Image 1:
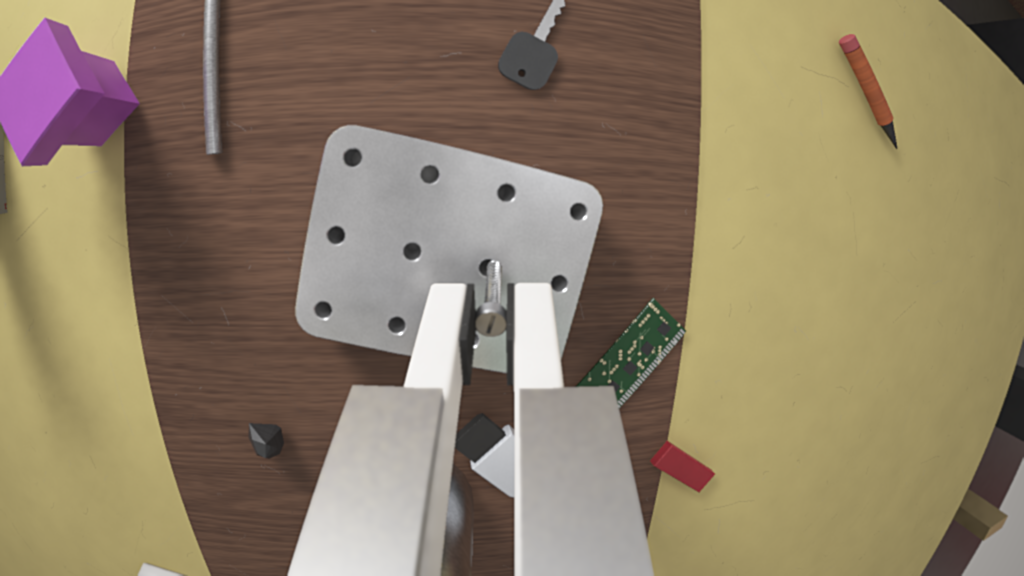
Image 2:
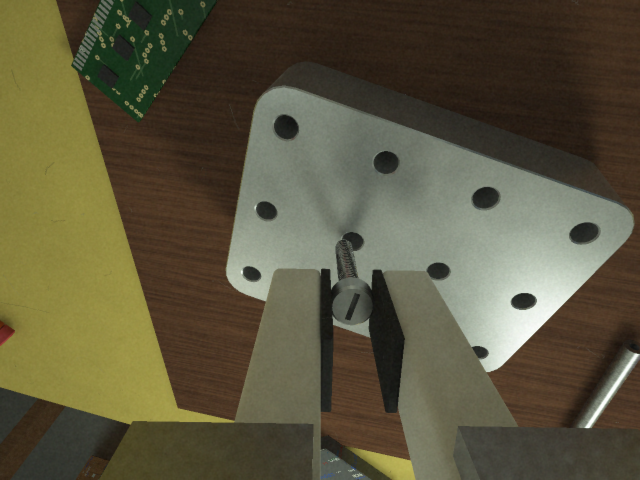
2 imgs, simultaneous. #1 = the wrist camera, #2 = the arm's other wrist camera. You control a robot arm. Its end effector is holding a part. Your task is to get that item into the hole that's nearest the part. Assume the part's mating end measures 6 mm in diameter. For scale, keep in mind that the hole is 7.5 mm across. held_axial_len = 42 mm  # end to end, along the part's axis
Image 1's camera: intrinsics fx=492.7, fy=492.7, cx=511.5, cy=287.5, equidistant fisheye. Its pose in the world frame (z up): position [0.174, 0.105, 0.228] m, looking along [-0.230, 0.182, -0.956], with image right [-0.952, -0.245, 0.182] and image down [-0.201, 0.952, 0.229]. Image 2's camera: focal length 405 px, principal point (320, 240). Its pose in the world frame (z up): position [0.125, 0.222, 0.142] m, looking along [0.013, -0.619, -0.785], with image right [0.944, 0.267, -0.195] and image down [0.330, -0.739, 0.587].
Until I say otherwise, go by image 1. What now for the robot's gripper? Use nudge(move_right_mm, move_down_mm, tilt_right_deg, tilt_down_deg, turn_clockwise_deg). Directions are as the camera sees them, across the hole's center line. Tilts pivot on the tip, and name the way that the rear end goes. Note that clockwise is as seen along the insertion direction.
nudge(-2.6, 1.0, 10, -17, 0)
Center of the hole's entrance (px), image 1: (487, 268)
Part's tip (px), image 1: (494, 266)
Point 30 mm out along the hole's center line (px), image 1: (499, 283)
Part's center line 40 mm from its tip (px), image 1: (491, 321)
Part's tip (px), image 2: (343, 247)
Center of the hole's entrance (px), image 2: (352, 241)
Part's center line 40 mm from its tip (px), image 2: (351, 303)
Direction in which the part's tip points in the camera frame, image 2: [0.00, -0.34, 0.94]
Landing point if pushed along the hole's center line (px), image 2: (344, 242)
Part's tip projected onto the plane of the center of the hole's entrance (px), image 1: (494, 265)

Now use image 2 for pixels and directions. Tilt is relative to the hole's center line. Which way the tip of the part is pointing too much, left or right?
It points too much to the left.

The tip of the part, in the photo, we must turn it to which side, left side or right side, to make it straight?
right
